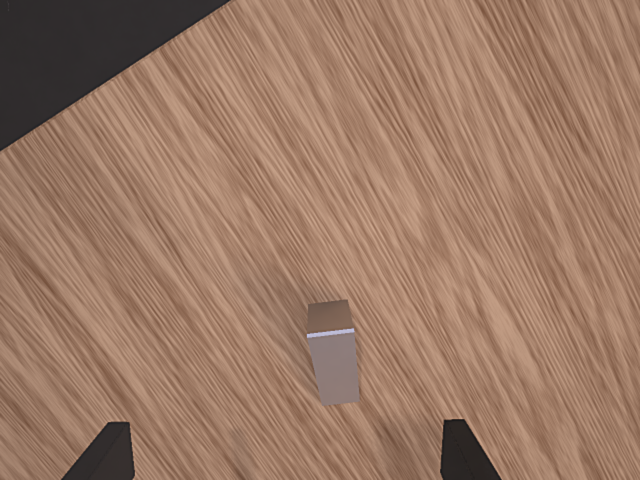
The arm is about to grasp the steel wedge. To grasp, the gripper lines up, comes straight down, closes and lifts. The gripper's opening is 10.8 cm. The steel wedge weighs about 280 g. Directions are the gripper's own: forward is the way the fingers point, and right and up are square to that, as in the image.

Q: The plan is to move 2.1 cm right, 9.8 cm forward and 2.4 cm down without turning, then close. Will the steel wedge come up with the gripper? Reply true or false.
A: true
